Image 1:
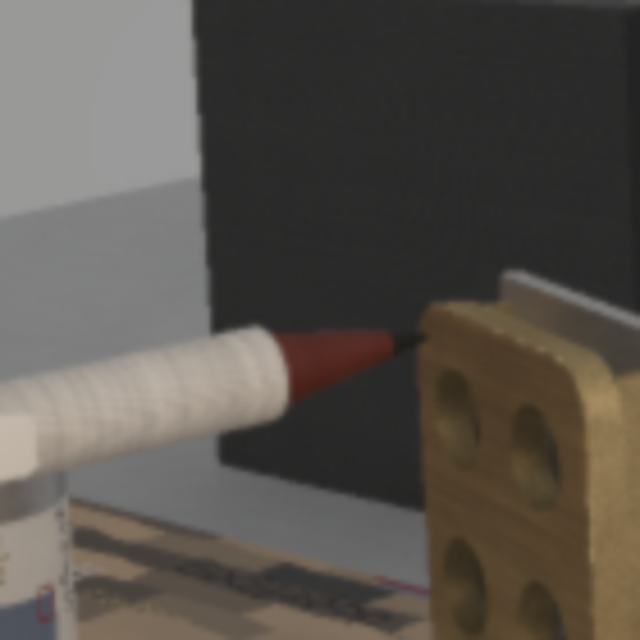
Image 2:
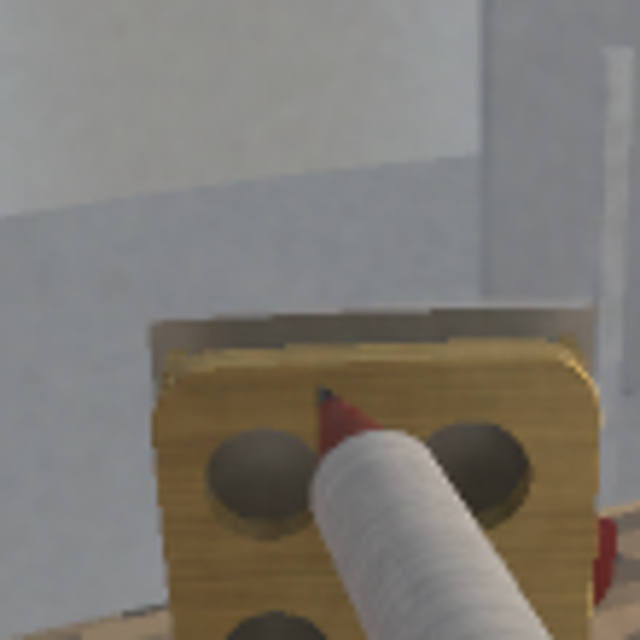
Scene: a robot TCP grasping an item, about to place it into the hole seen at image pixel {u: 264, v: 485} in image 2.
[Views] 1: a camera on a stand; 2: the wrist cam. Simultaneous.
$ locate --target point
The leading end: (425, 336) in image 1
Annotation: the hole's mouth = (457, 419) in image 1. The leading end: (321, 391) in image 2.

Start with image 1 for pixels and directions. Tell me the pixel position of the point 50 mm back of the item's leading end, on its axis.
(212, 385)

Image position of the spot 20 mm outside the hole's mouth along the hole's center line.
(367, 433)

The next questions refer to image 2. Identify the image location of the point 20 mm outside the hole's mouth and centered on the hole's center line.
(259, 536)

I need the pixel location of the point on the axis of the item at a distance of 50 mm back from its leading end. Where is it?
(395, 526)

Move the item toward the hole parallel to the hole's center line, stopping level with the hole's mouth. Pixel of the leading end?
(321, 368)

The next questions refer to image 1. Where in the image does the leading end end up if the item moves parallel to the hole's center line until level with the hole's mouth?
(475, 329)

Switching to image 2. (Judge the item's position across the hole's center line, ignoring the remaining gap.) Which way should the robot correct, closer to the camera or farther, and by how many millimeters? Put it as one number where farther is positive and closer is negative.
+22.0 mm

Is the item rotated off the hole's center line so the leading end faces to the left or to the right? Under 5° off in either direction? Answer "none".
Left

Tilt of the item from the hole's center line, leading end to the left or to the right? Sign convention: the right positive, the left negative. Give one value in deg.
-12

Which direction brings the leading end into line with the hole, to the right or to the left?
Left

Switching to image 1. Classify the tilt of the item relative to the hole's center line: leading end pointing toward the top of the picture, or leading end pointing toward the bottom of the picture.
Up

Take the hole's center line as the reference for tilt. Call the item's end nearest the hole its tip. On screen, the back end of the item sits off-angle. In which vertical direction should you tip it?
Up

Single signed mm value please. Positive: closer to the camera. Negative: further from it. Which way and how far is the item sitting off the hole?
15.9

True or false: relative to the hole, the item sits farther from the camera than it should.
False
